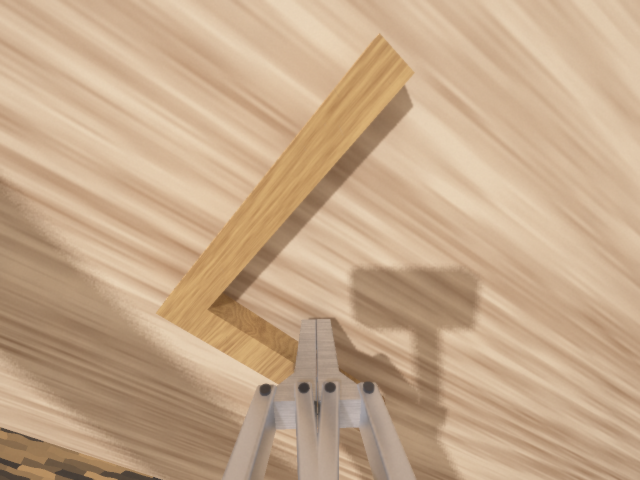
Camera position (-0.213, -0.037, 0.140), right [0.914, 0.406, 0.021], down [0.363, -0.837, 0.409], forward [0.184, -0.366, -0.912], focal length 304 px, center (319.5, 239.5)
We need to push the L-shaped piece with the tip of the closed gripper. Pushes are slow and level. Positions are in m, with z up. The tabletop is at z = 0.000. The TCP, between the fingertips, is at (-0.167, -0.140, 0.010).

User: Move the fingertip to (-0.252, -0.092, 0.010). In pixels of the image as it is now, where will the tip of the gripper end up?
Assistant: (179, 190)

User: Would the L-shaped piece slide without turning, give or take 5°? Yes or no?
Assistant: Yes
